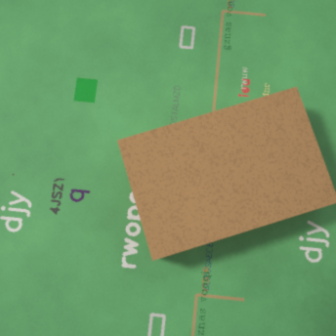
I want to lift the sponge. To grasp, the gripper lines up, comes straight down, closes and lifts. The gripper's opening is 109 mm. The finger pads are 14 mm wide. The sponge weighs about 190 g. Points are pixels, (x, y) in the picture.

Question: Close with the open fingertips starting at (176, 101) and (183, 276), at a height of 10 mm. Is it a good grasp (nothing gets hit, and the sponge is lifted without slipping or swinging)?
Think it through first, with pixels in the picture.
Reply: Way in: clear.
The fingers overlap it by 20 mm from their tips.
Width at the pads: 76 mm
Once gripped, the pads press on it about 15° from head-on.
Weight: about 190 g
Center of mass: (223, 175), 28 mm horizontally from the middle of where it's gripped
The pads can hold that.
Answer: Yes
